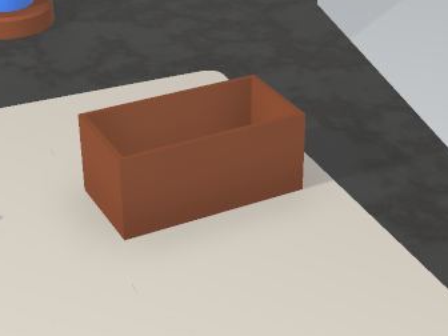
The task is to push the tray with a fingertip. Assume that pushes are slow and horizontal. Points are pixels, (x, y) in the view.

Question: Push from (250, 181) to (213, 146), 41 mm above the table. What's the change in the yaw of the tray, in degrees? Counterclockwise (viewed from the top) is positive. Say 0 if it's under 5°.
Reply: 8
